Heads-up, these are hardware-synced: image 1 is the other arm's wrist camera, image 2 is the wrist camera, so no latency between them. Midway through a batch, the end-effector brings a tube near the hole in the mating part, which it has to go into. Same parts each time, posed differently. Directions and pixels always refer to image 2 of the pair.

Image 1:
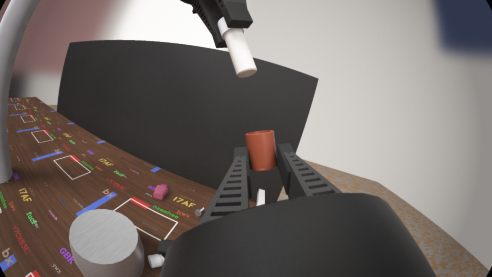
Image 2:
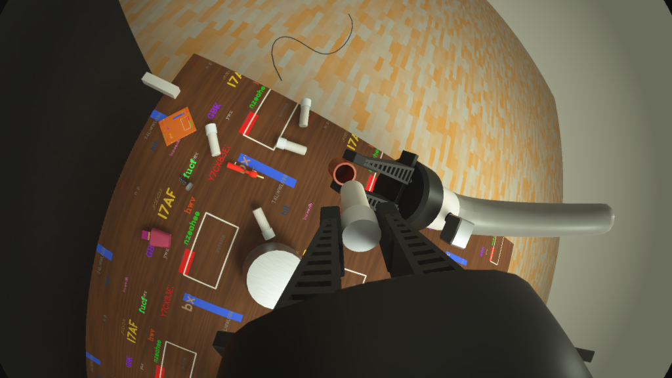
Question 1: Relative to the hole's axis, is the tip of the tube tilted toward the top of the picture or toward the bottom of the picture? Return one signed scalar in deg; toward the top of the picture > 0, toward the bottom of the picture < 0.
7
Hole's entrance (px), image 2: (344, 174)
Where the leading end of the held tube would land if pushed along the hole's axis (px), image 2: (338, 174)
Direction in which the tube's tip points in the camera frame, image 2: [-0.03, -0.41, 0.91]
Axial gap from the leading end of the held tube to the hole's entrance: 44 mm

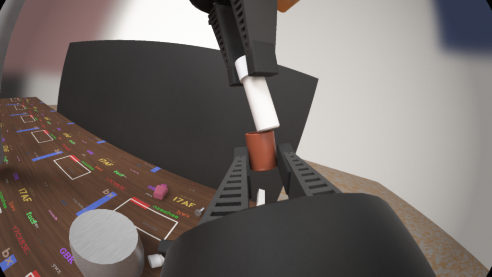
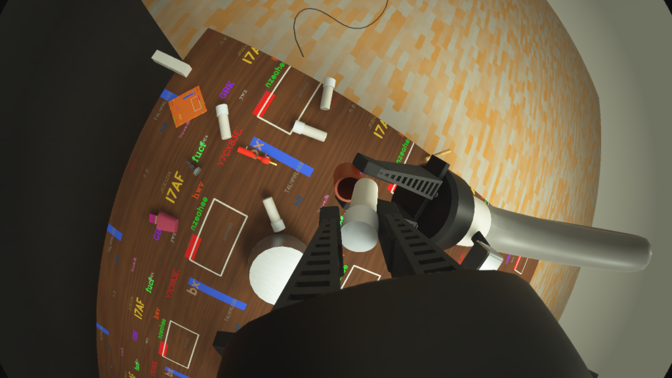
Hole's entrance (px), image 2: (349, 188)
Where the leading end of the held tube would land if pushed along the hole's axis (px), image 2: (365, 187)
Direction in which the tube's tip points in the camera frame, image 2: [0.18, -0.45, 0.88]
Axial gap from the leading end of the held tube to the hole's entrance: 2 mm

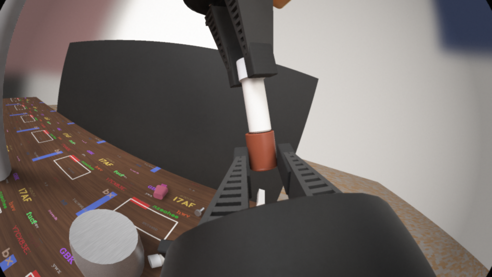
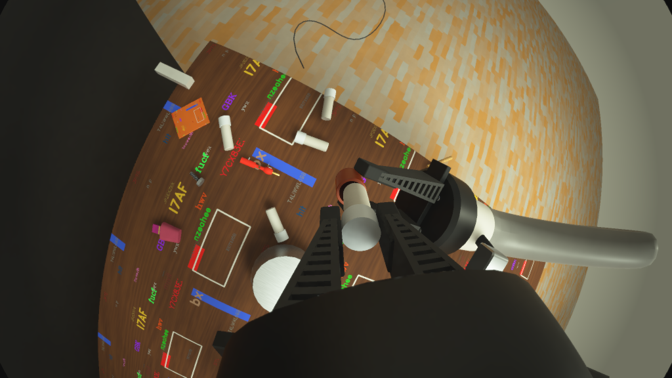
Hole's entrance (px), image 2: (351, 192)
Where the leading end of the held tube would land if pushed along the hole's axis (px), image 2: (354, 193)
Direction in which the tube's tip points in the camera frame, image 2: [0.02, -0.35, 0.94]
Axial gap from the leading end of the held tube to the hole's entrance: 0 mm
